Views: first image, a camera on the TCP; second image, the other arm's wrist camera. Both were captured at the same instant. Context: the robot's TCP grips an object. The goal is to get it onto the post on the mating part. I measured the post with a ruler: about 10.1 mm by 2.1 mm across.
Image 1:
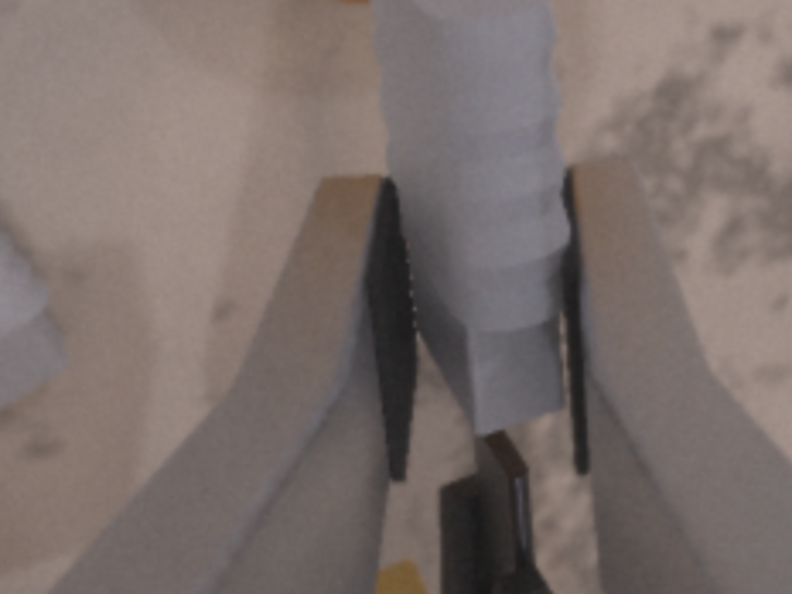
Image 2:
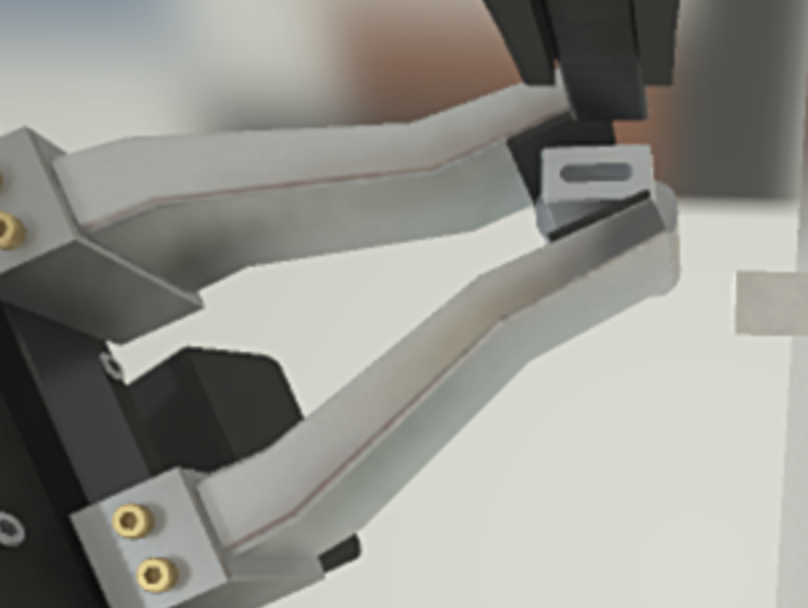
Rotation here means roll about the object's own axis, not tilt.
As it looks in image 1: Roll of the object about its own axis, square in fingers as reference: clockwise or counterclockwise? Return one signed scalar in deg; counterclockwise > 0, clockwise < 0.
22
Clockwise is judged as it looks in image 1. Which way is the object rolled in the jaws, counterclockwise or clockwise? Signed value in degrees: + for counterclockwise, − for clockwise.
22
